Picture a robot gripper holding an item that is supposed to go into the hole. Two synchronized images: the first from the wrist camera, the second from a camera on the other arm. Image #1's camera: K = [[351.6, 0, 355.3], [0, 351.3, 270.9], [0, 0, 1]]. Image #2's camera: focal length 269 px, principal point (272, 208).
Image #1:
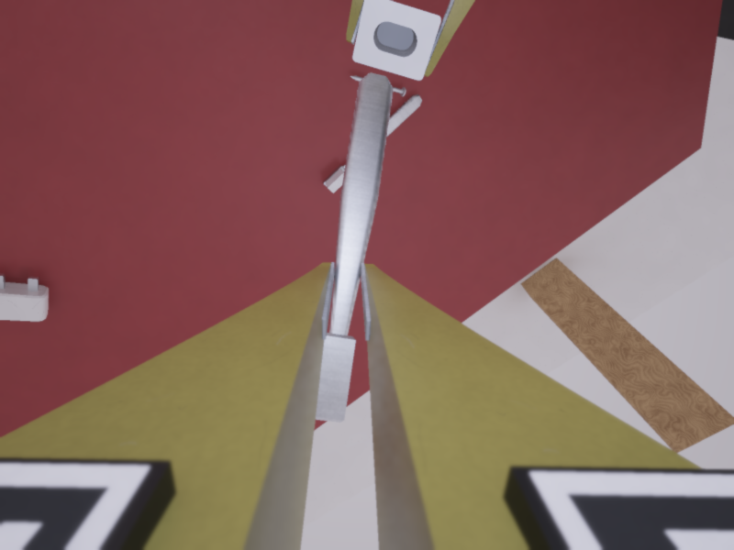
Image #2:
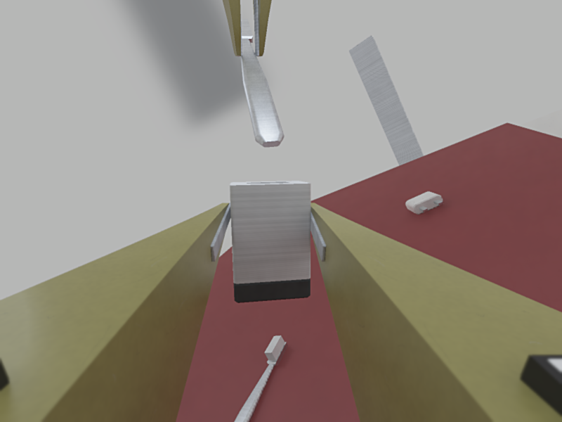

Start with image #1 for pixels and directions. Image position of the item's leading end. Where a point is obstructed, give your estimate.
(377, 77)

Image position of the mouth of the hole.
(395, 39)

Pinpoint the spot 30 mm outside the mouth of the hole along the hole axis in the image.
(395, 44)

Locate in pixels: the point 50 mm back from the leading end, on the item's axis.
(358, 205)

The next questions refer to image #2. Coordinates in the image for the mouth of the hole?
(268, 182)

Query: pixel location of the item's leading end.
(271, 144)

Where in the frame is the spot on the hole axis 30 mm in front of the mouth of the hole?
(266, 102)

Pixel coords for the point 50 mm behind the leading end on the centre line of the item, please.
(254, 79)

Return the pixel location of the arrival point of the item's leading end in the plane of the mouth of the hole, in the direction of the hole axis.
(272, 181)

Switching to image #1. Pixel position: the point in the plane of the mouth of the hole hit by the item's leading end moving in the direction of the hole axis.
(378, 72)

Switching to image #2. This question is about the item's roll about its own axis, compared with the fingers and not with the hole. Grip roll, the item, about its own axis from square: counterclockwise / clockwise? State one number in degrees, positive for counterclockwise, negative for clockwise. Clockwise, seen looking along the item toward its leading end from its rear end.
-6.2

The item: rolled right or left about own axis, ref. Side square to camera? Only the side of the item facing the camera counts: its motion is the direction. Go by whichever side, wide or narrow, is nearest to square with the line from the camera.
Right

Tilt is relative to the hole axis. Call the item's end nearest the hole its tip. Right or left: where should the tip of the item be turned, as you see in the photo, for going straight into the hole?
left

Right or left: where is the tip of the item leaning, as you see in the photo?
right

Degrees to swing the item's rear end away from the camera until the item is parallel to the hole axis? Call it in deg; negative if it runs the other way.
-42.2

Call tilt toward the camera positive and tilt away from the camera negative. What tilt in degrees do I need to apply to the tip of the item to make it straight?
-42.2°

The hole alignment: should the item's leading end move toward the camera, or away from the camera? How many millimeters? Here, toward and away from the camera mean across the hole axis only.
Toward, 12.3 mm

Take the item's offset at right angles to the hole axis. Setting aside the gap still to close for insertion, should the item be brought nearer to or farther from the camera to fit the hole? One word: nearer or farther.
nearer

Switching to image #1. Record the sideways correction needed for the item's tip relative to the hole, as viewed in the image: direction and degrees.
Left, 4.5°

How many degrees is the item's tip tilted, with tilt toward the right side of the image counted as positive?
4.5°
